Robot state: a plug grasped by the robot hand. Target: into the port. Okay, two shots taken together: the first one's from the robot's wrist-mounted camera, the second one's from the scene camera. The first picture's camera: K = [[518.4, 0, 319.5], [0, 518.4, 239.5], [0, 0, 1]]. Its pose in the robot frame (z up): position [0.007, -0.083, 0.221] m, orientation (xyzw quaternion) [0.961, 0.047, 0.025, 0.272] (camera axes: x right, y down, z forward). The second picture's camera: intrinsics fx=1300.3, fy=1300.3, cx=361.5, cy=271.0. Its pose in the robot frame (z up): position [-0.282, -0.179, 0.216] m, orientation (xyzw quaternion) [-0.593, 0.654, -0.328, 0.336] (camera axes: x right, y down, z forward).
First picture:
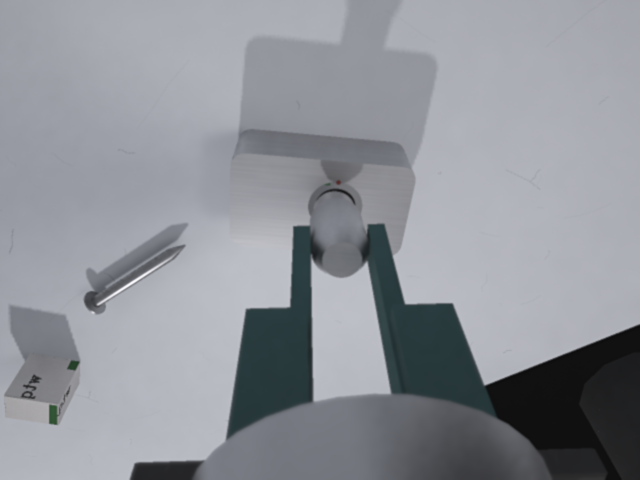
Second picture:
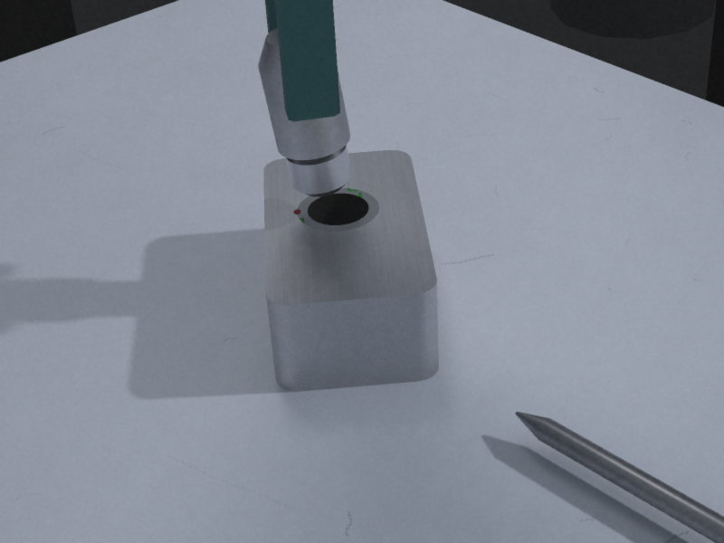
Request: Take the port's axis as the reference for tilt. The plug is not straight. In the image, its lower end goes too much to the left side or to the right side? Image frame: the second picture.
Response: right
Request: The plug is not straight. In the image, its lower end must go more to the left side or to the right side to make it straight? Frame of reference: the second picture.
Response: left
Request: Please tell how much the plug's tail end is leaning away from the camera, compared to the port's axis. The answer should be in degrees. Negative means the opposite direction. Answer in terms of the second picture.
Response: 0
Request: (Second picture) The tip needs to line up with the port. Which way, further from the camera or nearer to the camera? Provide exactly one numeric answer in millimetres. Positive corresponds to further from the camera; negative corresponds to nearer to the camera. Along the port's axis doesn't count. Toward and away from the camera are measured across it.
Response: +1.5
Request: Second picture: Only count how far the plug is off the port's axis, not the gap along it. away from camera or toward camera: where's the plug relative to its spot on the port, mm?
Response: toward camera, 1.5 mm
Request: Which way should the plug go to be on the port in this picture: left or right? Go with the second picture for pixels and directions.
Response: right
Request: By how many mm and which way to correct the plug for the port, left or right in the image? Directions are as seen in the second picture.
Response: 3.5 mm right
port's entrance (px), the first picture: (335, 206)
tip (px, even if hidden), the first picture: (333, 209)
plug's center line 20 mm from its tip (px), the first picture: (336, 228)
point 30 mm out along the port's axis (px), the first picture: (339, 244)
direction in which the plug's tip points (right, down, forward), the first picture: [-0.04, -0.42, 0.91]
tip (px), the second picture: (323, 185)
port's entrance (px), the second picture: (338, 209)
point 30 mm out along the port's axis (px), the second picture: (331, 112)
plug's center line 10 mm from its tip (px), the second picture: (316, 154)
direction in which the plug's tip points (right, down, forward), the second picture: [0.17, 0.81, 0.56]
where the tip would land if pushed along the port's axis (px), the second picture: (325, 212)
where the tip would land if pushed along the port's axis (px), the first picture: (332, 199)
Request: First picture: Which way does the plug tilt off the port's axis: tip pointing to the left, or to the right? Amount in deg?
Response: 1 degree left
